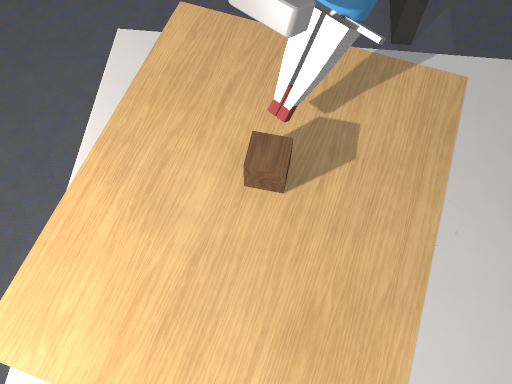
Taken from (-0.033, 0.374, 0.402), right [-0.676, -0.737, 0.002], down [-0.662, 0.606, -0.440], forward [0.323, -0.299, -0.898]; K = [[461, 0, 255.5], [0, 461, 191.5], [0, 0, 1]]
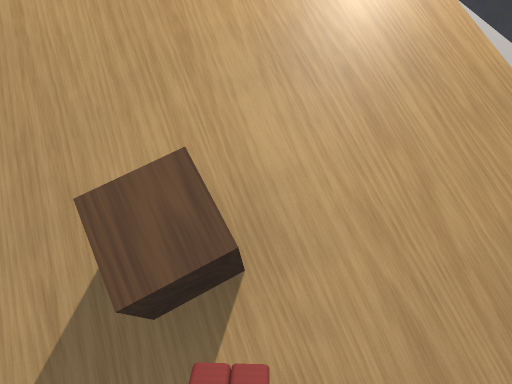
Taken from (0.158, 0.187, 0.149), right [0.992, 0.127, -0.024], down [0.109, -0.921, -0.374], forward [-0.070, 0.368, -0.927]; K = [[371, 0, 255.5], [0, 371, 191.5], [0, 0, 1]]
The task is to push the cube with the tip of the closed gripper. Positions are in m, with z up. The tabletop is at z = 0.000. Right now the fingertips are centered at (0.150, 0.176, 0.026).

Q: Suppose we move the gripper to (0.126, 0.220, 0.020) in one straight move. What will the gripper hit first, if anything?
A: The cube
